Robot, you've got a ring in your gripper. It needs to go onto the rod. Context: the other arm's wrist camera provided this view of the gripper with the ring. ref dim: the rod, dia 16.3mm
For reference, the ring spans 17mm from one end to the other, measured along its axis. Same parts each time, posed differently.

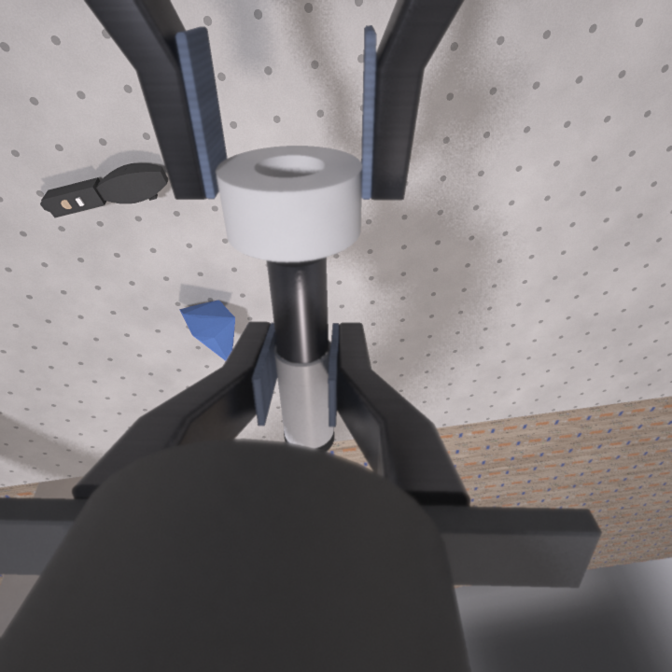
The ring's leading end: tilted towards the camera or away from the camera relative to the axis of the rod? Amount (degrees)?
0 degrees

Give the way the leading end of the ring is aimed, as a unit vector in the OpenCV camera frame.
[0.01, 0.79, 0.61]

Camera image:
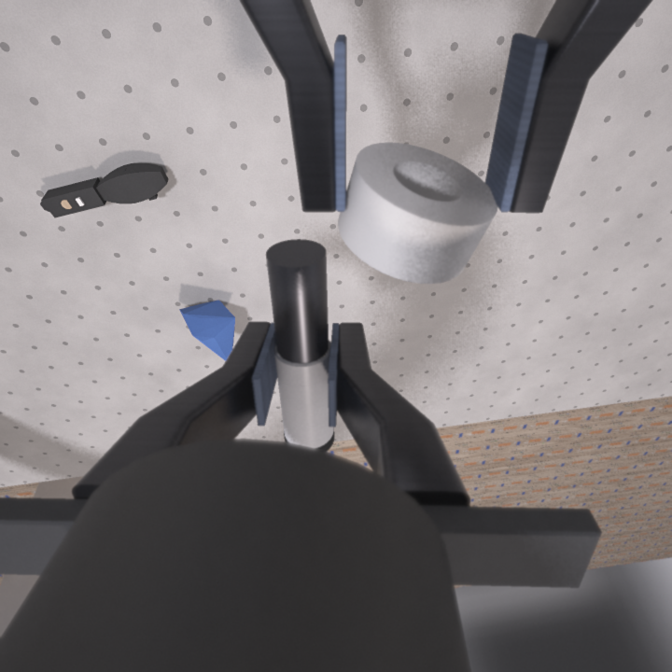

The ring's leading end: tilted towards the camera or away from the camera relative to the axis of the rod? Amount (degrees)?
Away, 9 degrees

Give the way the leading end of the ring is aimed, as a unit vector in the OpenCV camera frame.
[-0.25, 0.65, 0.71]

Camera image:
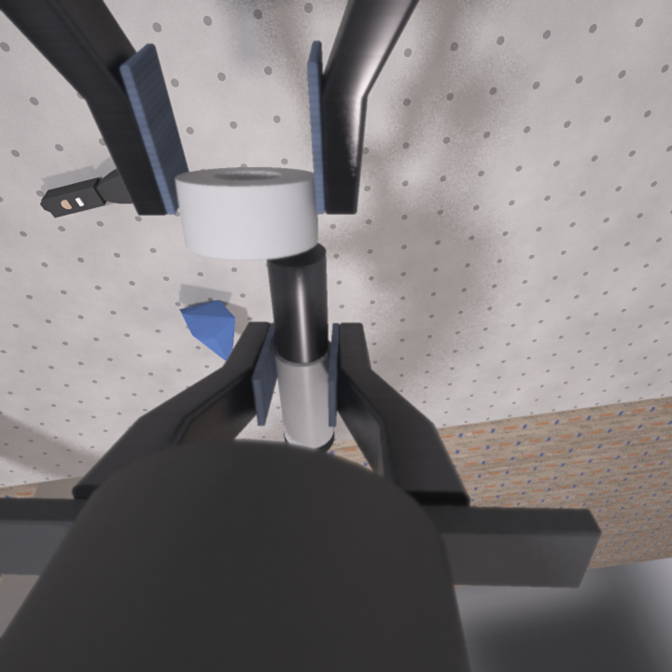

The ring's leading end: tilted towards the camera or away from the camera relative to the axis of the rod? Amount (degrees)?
Towards, 10 degrees

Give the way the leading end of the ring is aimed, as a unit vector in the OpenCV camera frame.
[-0.01, 0.89, 0.46]

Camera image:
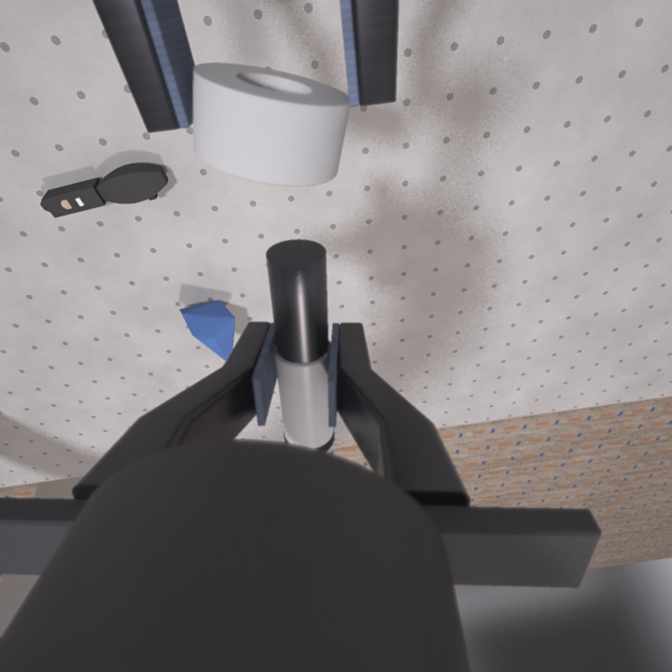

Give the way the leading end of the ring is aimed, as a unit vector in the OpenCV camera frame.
[-0.20, 0.78, 0.60]

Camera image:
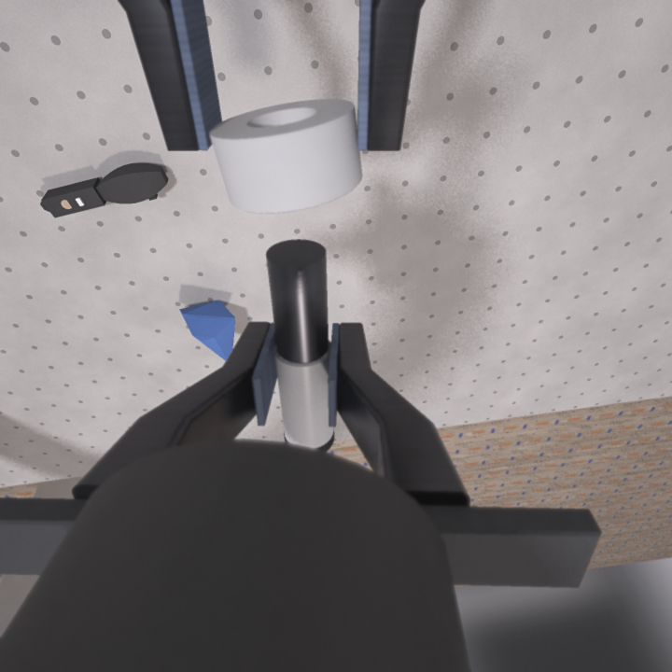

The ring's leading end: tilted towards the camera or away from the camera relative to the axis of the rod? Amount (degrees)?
Towards, 1 degree

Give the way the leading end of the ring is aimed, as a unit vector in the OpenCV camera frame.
[0.15, 0.79, 0.60]

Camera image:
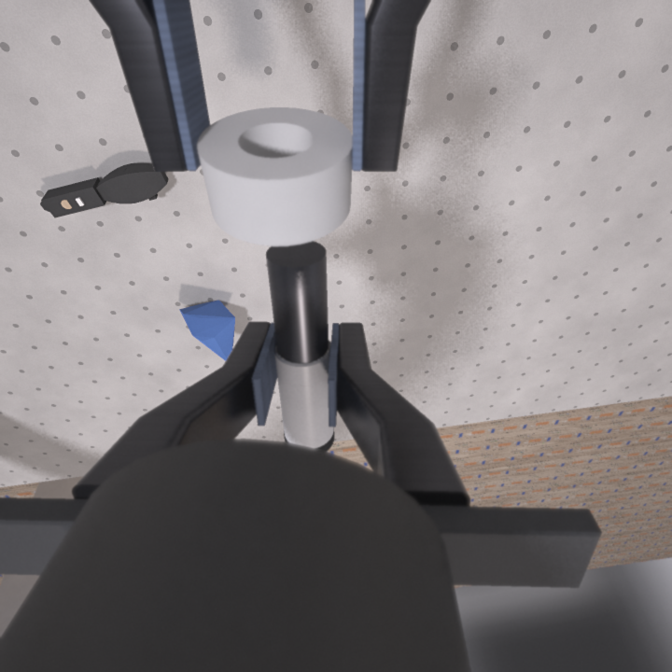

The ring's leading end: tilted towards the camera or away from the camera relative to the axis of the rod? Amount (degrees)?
Away, 11 degrees

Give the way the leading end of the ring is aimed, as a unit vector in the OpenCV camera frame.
[-0.02, 0.66, 0.75]

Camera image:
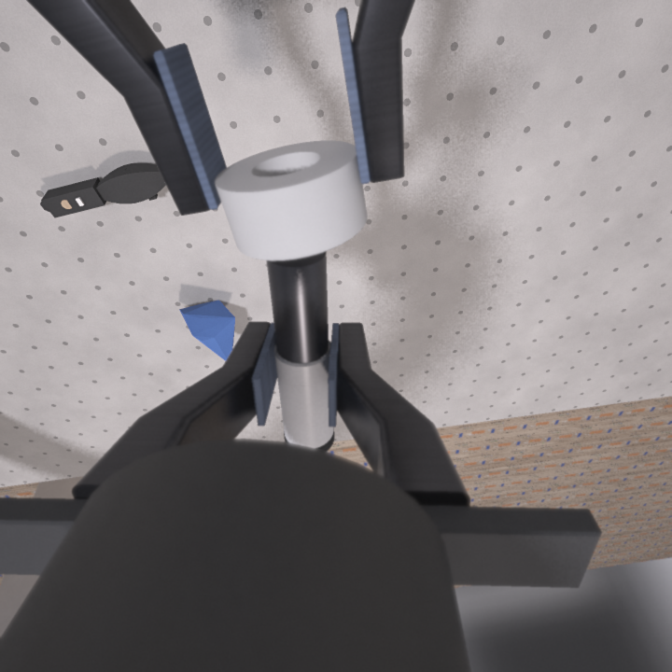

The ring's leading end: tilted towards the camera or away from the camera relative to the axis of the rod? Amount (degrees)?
Towards, 2 degrees

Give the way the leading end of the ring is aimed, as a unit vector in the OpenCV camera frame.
[0.18, 0.78, 0.60]

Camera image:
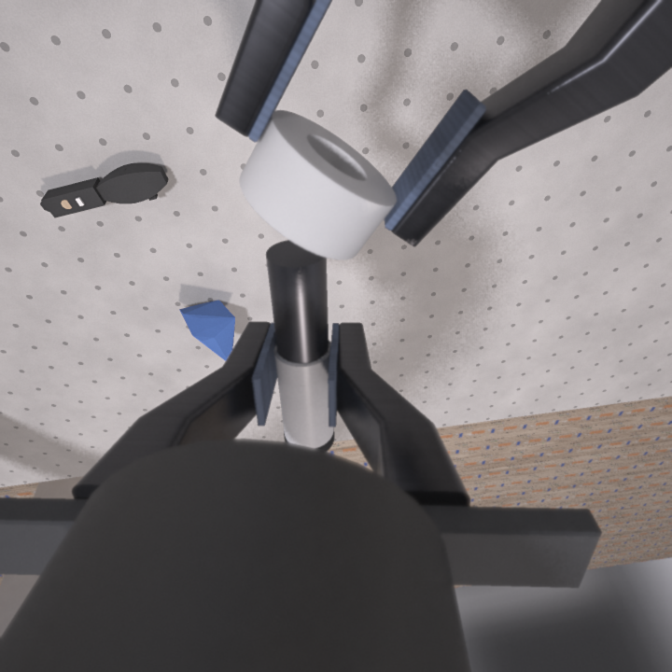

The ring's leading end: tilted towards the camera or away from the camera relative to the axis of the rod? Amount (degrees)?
Away, 5 degrees

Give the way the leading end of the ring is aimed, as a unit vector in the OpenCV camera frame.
[-0.55, 0.65, 0.52]
